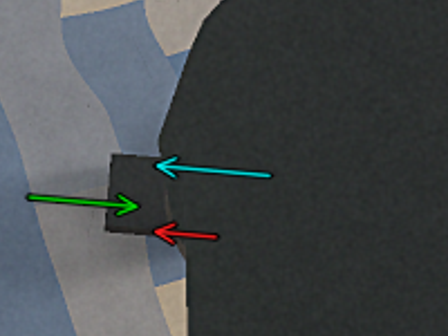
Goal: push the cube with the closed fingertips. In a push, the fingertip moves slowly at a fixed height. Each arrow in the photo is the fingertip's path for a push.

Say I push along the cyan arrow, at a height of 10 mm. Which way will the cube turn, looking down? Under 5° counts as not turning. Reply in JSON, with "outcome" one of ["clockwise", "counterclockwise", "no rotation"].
{"outcome": "counterclockwise"}
